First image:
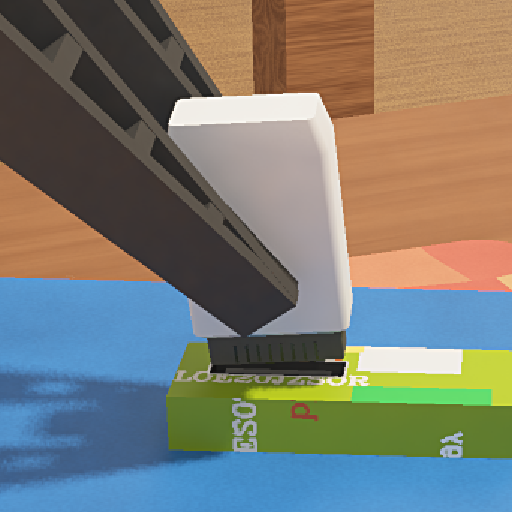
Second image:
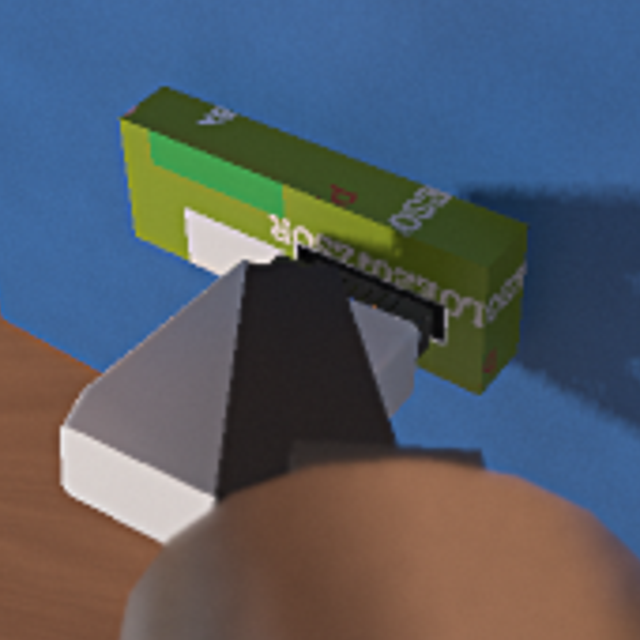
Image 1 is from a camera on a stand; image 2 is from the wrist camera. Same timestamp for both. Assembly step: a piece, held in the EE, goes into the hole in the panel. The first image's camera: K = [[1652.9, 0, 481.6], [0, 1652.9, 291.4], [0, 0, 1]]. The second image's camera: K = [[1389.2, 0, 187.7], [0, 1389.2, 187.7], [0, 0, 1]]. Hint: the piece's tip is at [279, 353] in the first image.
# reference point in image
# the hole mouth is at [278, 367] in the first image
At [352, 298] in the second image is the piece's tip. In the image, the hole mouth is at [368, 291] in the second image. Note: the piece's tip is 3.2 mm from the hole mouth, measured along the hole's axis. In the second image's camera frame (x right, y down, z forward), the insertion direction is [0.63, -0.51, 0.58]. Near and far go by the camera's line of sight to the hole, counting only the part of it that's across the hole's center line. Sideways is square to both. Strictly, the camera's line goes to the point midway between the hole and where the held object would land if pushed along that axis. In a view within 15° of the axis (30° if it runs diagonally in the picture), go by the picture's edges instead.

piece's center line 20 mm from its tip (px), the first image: [265, 255]
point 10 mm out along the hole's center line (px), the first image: [277, 315]
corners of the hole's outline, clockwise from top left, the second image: [296, 243], [445, 307], [443, 342], [298, 277]
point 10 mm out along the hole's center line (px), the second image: [326, 333]
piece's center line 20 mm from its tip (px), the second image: [274, 373]
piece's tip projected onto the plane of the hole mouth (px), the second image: [366, 285]
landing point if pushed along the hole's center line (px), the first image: [279, 370]
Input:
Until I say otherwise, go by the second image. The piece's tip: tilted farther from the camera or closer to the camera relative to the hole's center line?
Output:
farther
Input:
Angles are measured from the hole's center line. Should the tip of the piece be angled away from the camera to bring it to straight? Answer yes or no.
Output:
no
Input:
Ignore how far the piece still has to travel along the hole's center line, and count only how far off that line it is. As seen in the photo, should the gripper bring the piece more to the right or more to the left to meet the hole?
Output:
It should bring it more to the right.
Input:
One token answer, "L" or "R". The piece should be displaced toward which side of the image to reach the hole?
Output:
R
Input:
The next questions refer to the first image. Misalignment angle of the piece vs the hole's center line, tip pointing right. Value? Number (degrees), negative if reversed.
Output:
6
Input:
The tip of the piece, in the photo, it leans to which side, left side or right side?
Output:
right
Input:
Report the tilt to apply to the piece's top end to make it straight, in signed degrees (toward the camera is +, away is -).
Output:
-8°
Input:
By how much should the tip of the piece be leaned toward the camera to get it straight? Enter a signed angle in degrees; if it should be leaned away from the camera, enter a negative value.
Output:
8°
